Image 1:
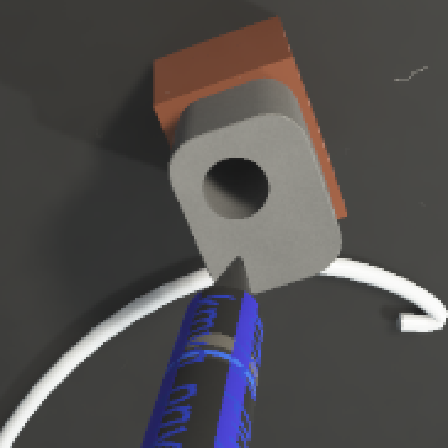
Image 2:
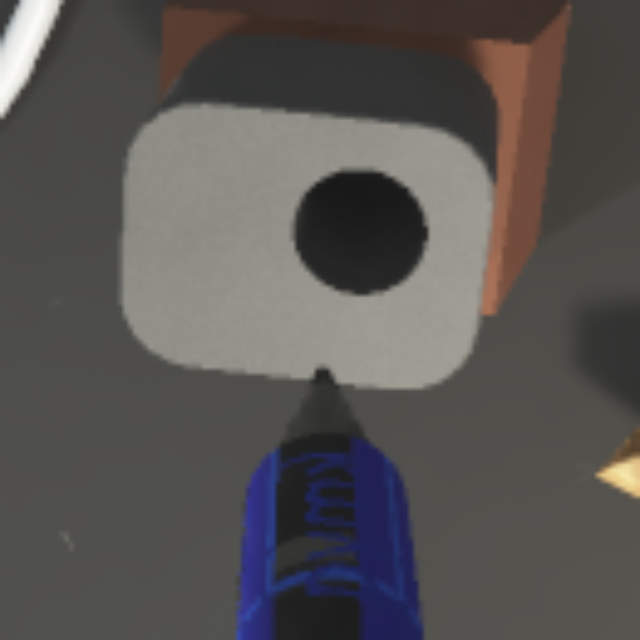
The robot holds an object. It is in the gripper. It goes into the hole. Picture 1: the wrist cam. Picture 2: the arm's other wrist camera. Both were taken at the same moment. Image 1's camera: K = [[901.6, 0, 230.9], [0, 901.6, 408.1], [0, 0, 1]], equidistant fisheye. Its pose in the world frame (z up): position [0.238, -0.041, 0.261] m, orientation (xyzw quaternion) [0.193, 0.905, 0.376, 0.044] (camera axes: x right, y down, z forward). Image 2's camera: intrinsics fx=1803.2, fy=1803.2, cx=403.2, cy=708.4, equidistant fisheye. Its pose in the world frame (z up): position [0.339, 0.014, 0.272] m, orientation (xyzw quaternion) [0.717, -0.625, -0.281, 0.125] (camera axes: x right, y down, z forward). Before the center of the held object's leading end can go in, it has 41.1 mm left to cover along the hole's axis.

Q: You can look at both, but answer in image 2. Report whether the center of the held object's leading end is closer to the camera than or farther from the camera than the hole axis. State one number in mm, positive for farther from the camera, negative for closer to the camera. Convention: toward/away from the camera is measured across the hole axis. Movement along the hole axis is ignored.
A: 0.5
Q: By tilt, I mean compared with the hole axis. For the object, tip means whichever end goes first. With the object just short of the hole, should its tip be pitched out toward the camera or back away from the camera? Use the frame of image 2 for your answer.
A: Out toward the camera
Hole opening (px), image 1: (235,188)
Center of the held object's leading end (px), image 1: (239,259)
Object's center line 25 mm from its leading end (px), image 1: (227,308)
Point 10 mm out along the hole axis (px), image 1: (236,203)
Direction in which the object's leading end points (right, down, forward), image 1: [0.09, -0.49, 0.87]
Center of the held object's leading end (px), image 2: (323,372)
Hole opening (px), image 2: (360,232)
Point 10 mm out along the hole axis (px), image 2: (352,260)
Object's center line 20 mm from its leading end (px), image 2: (324,452)
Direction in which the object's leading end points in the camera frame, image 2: [-0.05, -0.53, 0.85]
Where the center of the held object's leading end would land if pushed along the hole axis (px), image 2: (359,236)
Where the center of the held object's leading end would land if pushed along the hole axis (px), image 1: (237,188)
